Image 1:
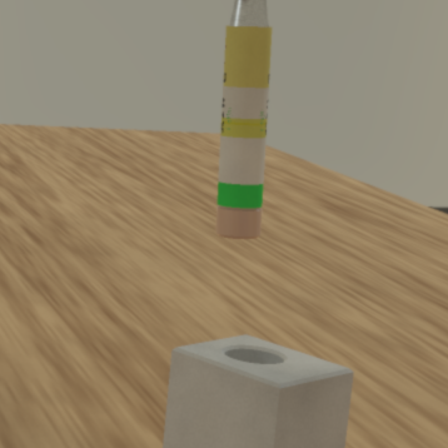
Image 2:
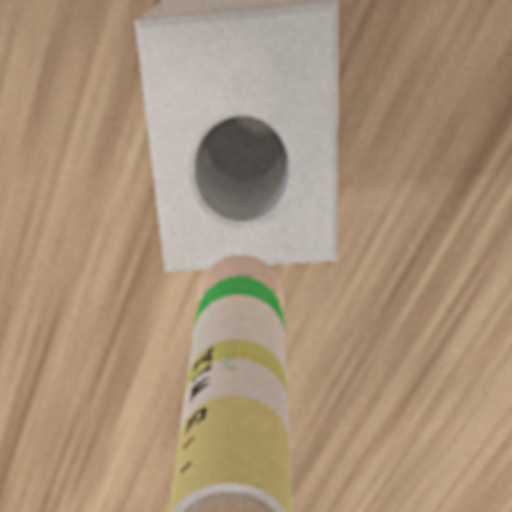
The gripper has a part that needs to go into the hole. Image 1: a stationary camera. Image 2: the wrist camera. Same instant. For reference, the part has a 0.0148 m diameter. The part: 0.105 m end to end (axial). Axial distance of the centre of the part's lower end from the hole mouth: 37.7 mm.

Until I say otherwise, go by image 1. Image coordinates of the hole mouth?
[254, 354]
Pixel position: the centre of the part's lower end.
[237, 236]
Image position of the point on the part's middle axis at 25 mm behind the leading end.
[241, 161]
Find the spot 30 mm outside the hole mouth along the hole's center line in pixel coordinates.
[263, 266]
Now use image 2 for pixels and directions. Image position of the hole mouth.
[241, 171]
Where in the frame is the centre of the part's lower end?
[240, 295]
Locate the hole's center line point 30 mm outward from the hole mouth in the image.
[238, 210]
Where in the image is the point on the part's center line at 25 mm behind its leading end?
[237, 359]
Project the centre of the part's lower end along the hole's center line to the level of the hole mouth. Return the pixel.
[244, 234]
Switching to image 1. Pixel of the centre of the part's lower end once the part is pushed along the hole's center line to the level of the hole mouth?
[227, 344]
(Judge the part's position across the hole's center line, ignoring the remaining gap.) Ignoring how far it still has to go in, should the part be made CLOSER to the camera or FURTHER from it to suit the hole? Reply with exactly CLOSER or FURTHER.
CLOSER
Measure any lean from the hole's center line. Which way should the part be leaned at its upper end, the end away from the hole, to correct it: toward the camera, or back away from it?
Toward the camera
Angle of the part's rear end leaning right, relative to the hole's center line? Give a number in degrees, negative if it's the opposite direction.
-2.6
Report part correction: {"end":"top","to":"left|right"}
{"end":"top","to":"right"}
